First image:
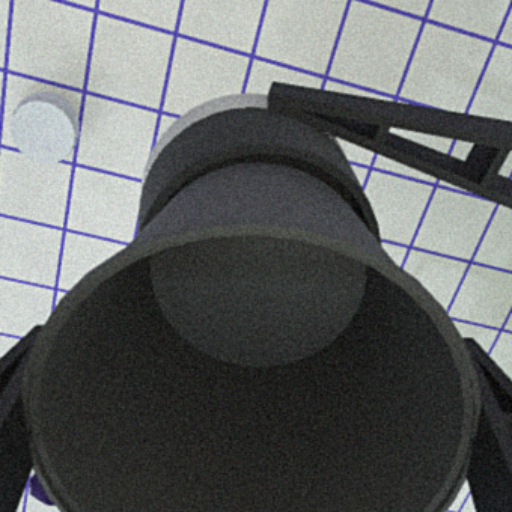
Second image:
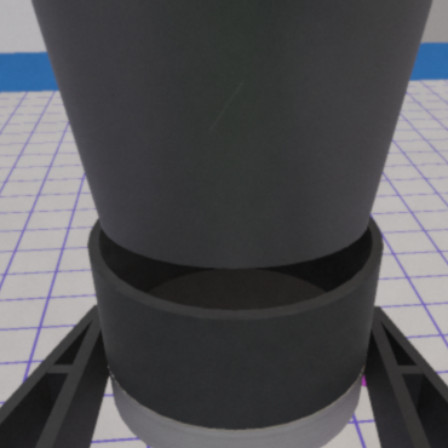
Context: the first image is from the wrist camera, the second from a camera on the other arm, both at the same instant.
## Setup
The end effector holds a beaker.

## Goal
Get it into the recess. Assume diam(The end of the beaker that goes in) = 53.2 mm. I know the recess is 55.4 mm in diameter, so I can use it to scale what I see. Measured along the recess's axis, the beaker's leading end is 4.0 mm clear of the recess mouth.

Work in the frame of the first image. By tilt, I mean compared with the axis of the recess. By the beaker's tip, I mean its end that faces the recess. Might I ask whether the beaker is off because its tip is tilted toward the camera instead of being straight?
No
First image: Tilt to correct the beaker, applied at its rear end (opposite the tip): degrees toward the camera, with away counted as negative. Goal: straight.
-3°
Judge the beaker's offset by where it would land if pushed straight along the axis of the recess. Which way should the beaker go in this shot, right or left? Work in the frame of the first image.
It should go right.
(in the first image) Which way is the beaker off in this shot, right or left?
It's off to the left.
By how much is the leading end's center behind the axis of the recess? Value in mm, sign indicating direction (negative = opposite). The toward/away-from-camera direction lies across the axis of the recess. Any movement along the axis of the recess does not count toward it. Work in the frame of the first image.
-0.2
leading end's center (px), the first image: [258, 273]
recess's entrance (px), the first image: [260, 265]
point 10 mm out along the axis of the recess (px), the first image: [264, 285]
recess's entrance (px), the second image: [236, 231]
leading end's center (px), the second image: [235, 211]
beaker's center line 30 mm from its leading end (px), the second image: [233, 48]
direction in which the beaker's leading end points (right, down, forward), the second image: [-0.01, 0.84, 0.54]
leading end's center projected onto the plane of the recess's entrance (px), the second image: [235, 229]
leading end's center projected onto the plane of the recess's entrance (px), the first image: [257, 265]
